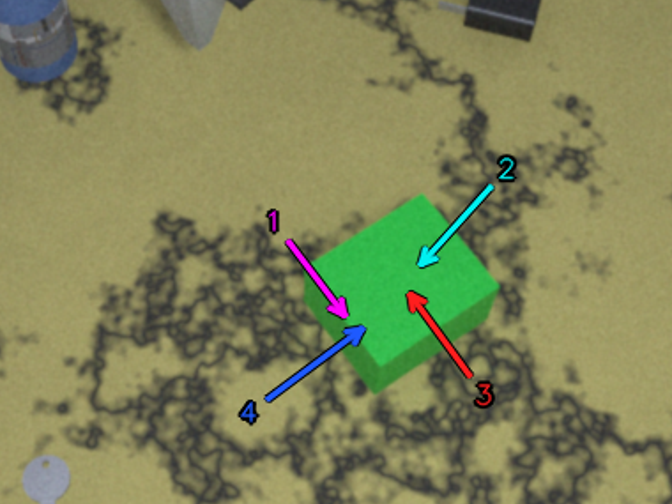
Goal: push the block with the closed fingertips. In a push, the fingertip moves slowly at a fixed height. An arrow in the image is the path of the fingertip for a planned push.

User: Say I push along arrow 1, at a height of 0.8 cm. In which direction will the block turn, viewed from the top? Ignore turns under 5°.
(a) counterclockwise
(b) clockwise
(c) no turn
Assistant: a
